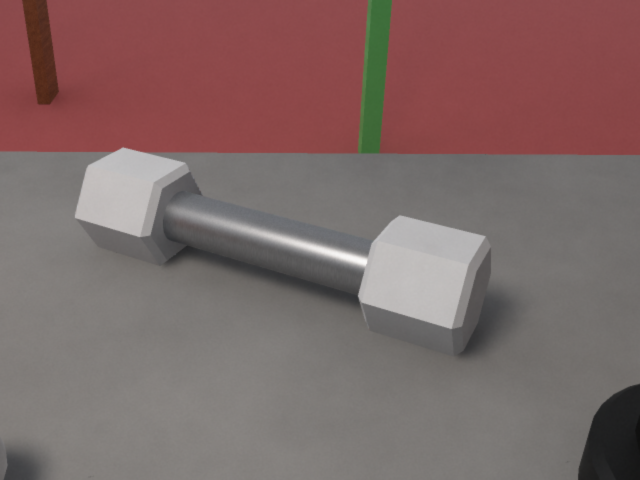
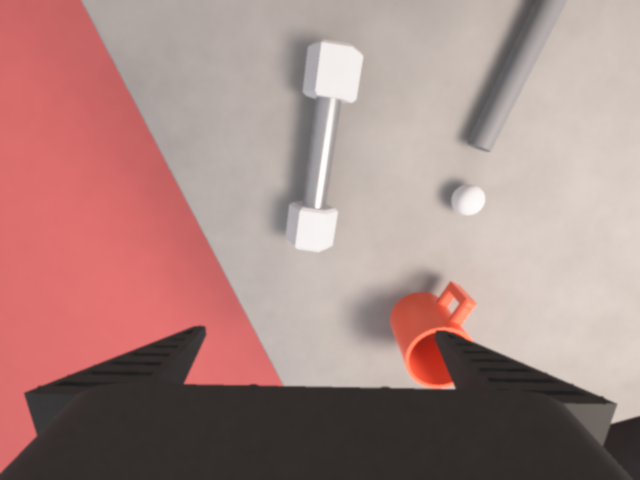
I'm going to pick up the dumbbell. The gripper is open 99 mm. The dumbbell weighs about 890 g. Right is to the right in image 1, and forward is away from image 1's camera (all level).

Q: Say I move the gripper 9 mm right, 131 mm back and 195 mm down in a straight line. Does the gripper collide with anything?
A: No
